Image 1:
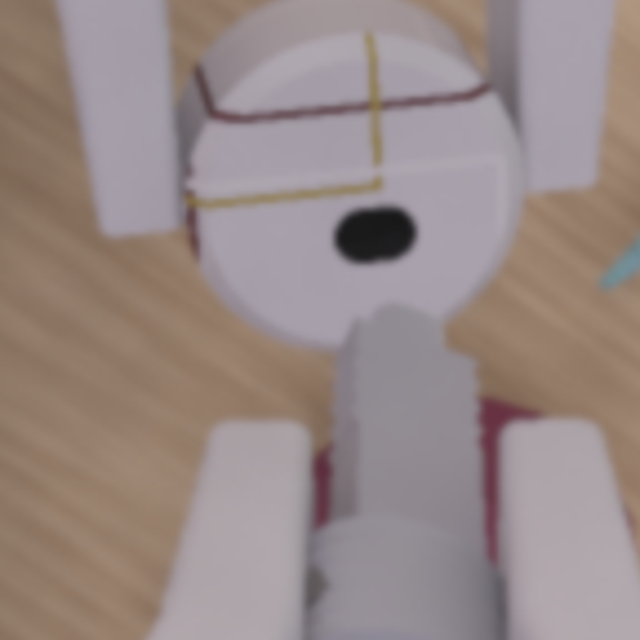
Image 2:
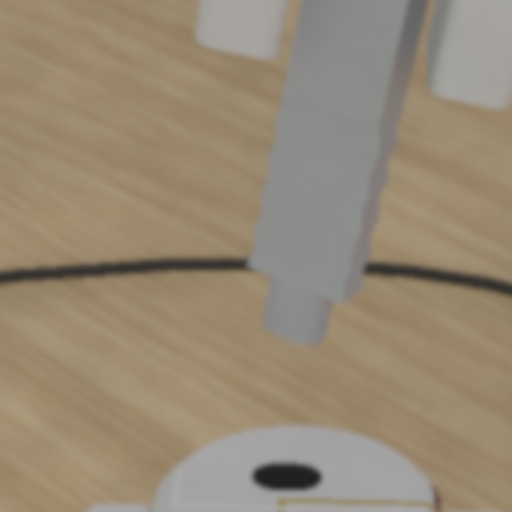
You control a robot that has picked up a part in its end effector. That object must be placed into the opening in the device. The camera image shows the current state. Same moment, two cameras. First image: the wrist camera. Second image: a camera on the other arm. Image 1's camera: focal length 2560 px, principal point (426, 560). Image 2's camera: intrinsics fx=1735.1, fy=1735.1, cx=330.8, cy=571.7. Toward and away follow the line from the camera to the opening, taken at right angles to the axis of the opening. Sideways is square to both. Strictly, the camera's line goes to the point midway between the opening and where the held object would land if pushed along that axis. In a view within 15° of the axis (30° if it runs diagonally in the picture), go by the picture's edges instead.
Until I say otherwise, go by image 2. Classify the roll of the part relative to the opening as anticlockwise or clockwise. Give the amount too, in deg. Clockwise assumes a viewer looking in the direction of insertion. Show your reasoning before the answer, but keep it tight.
Across its tip, its midline runs from (264, 318) to (322, 342)
Matched to the opening, that would run from (260, 324) to (325, 336)
So it's rolled about 25° clockwise
So: clockwise, 25 degrees
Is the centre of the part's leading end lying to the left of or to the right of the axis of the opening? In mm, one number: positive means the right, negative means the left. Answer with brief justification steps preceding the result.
Tip at (293, 330), opening at (287, 476)
Gap along the axis ≈ 18.4 mm
Pushed straight in, it lands at (290, 468)
Its miss has a component of 3.7 px to the right
Scale that way ≈ 8.46 px/mm
Offset = 3.7 / 8.46 = 0.4 mm
So: 0.4
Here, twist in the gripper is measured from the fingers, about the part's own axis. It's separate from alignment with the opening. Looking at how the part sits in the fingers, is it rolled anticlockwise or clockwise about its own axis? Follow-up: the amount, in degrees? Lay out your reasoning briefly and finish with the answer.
Across its tip, its midline runs from (264, 318) to (322, 342)
Square in the fingers, that would run from (260, 324) to (325, 337)
So it's rolled about 23° clockwise
So: clockwise, 23 degrees
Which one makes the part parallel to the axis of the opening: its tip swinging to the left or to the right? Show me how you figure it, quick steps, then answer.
Tip at (293, 330)
30 mm back along its center line: (349, 74)
If it were straight, that would be at (297, 68)
The difference has a component of 51.6 px to the right
At about 9.75 px/mm, that's 51.6 / 9.75 = 5.3 mm
Its back end leans asin(5.3 / 30) = 10° that way, so its tip points to the left
So: right
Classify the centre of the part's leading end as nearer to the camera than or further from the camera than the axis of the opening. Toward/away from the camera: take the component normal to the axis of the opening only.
further
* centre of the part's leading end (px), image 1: (405, 330)
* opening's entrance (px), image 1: (375, 235)
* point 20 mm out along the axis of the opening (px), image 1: (412, 320)
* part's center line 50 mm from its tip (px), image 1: (407, 623)
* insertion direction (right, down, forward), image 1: [-0.19, -0.50, 0.84]
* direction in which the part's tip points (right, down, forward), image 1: [-0.01, -0.52, 0.85]
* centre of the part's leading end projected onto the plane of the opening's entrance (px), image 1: (372, 251)
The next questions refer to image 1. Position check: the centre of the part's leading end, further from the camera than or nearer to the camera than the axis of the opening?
further
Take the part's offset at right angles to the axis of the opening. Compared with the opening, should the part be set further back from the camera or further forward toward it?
Further forward
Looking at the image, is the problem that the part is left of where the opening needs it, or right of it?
It's left of it.
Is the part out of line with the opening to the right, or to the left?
left
